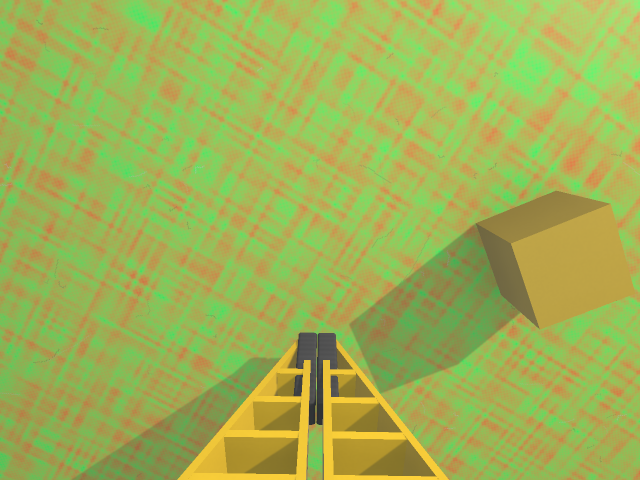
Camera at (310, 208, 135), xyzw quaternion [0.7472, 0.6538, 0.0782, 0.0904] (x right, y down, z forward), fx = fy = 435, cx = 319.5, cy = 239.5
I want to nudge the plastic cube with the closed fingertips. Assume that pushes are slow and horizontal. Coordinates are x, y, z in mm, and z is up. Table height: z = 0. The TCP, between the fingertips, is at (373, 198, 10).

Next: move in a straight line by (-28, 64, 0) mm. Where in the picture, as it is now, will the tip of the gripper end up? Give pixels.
(520, 230)

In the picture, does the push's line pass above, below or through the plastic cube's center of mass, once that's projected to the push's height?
Above it

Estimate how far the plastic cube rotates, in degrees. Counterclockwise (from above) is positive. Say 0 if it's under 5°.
-23
